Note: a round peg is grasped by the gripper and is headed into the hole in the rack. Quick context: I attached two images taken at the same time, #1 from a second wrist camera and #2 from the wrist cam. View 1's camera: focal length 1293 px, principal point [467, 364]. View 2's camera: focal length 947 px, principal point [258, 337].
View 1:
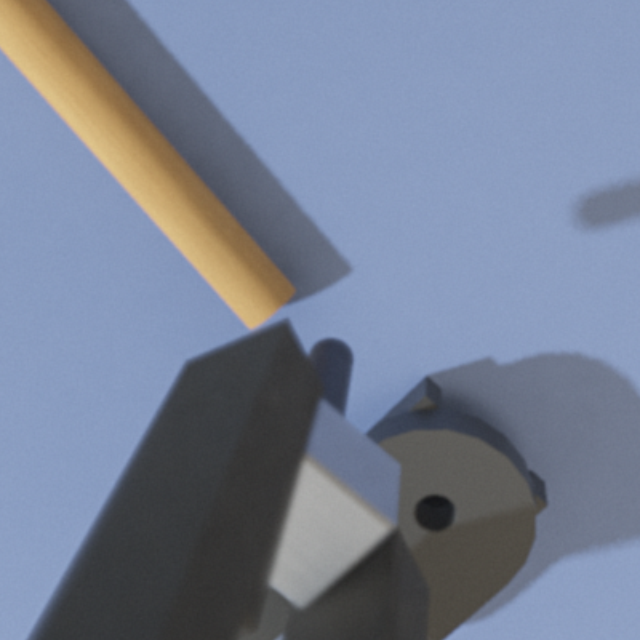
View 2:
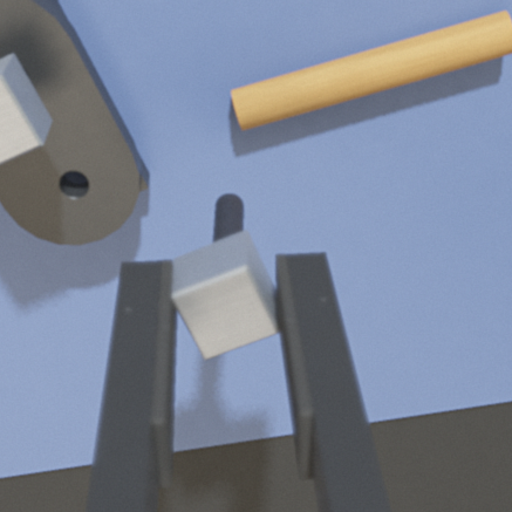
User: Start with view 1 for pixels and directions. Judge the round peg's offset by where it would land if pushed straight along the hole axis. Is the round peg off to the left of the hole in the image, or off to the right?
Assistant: It's off to the left.
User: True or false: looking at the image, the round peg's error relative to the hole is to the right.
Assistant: False
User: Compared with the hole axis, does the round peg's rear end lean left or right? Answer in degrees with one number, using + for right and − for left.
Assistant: 1
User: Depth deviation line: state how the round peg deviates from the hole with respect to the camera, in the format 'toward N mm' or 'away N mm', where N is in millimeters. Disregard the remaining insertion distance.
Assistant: toward 26 mm
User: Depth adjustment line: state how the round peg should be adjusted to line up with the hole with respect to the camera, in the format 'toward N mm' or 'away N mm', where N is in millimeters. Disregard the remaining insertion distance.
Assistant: away 26 mm
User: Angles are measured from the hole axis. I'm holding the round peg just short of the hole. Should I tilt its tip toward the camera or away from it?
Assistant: Away from the camera.
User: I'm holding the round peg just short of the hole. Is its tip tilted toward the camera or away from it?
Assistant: Toward the camera.
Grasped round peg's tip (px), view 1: [331, 357]
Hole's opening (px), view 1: [435, 513]
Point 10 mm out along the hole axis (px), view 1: [433, 550]
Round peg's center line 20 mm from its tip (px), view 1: [316, 433]
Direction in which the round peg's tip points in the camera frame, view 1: [-0.02, -0.41, 0.91]
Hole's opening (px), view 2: [74, 184]
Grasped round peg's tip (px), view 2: [229, 205]
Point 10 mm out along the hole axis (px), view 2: [68, 206]
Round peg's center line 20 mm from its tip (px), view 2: [227, 255]
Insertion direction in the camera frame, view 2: [-0.06, -0.54, 0.84]
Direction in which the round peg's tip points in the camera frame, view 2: [-0.01, -0.54, 0.84]
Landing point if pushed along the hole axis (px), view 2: [227, 179]
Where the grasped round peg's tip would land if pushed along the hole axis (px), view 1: [341, 322]
